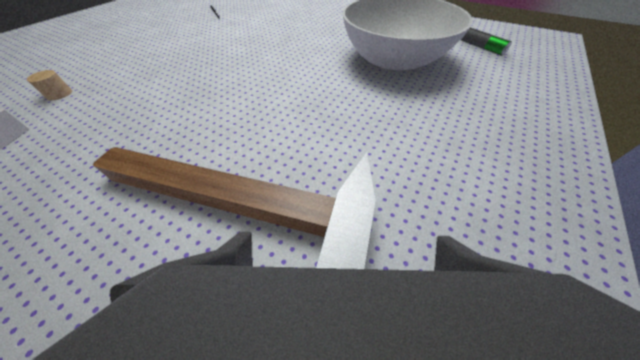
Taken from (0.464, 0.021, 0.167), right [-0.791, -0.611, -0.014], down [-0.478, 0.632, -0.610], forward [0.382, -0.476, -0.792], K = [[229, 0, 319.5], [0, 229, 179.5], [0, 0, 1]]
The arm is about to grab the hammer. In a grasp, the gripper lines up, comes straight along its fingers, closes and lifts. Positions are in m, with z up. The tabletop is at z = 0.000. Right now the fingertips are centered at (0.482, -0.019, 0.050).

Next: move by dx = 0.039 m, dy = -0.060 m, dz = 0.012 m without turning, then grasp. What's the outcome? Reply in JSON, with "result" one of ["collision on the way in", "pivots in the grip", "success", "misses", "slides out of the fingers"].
{"result": "misses"}

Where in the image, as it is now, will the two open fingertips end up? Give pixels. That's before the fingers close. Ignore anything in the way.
(275, 140) and (417, 141)

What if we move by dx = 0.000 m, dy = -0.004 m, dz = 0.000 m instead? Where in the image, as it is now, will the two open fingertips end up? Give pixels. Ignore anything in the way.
(258, 245) and (437, 249)

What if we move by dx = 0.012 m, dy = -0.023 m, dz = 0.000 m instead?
(267, 209) and (429, 212)

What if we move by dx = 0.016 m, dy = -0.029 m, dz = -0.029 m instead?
(278, 220) and (412, 222)

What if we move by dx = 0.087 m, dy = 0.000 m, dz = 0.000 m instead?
(164, 174) and (305, 175)

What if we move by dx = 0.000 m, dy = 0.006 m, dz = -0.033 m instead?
(258, 277) and (411, 280)

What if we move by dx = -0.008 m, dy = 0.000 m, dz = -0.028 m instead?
(272, 275) and (430, 279)

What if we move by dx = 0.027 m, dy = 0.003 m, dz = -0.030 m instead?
(233, 247) and (376, 250)
